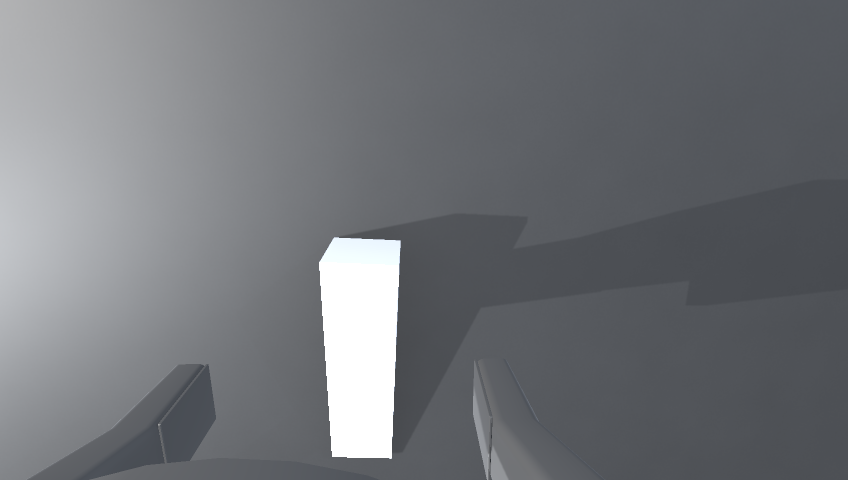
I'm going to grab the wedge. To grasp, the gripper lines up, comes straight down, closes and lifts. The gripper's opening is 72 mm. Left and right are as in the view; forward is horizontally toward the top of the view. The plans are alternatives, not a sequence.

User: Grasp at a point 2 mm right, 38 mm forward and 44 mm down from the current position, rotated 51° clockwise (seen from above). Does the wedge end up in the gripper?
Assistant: No

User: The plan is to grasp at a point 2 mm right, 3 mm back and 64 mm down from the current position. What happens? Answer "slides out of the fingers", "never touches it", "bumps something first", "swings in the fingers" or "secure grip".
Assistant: bumps something first

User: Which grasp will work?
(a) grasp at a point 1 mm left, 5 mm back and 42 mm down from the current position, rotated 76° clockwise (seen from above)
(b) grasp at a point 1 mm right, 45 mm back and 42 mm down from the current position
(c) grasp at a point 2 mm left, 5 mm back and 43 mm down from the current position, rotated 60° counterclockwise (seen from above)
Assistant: (b)
